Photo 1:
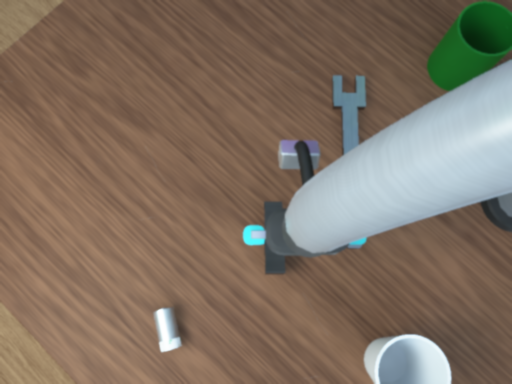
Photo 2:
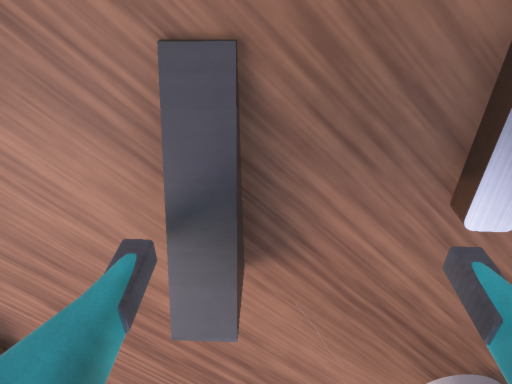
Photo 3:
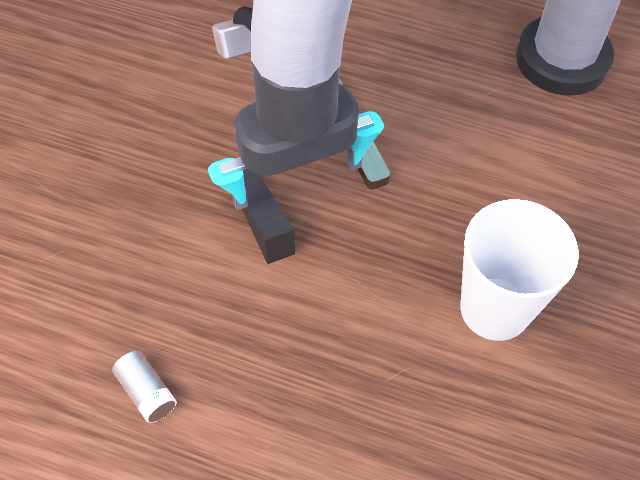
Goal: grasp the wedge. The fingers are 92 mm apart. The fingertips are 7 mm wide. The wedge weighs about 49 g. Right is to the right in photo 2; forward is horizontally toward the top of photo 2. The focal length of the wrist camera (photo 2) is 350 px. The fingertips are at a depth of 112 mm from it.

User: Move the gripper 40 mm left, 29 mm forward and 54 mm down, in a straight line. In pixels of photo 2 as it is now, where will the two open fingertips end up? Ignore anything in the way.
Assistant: (85, 107) and (308, 109)

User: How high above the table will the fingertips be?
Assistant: -17 mm

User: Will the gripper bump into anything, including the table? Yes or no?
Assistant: Yes

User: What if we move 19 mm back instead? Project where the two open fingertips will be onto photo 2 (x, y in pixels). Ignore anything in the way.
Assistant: (164, 291) and (429, 298)

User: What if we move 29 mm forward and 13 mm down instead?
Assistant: (153, 153) and (454, 158)

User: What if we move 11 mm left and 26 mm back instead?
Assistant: (137, 303) and (392, 311)
